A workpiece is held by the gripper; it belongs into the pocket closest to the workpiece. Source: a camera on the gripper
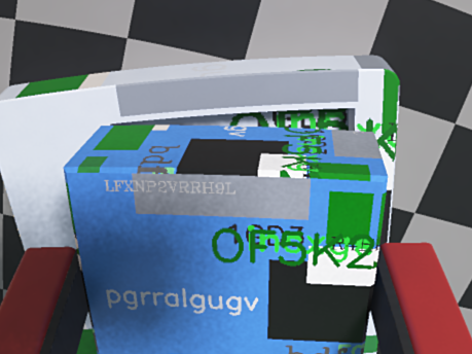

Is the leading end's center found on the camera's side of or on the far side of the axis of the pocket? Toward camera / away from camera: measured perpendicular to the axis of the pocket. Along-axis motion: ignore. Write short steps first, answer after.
Leading end at x=236, y=243, pocket at x=239, y=218
Gap along the axis ≈ 25.2 mm
Pushed straight in, it lands at x=236, y=190
Its miss has a component of 28.6 px towards the camera
Scale that way ≈ 3.23 px/mm
Offset = 28.6 / 3.23 = 8.9 mm
Final answer: Camera's side
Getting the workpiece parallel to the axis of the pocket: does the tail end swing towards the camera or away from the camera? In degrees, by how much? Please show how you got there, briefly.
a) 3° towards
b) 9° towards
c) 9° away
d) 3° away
Leading end at x=236, y=243
20 mm back along its center line: x=225, y=295
If it were straight, that would be at x=235, y=300
The difference has a component of 4.7 px towards the camera
At about 3.89 px/mm, that's 4.7 / 3.89 = 1.2 mm
Its tail end leans asin(1.2 / 20) = 3° that way, so its leading end points away from the camera
Final answer: d
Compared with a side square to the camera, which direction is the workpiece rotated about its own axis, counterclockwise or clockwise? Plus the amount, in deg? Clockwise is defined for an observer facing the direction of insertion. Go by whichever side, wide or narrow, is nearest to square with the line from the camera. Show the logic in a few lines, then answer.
Across its leading end, its midline runs from x=119, y=239 to x=357, y=249
Square to the camera, that would run from x=119, y=220 to x=353, y=268
So it's rolled about 11° counterclockwise
Final answer: Counterclockwise, 11°
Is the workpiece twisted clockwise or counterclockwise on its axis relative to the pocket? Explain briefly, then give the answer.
Across its leading end, its midline runs from x=119, y=239 to x=357, y=249
Matched to the pocket, that would run from x=120, y=245 to x=358, y=243
So it's rolled about 3° clockwise
Final answer: Clockwise
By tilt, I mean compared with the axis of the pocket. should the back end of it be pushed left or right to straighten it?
right
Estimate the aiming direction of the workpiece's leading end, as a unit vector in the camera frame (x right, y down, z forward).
[0.08, -0.55, 0.83]
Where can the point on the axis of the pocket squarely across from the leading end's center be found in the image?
x=239, y=275
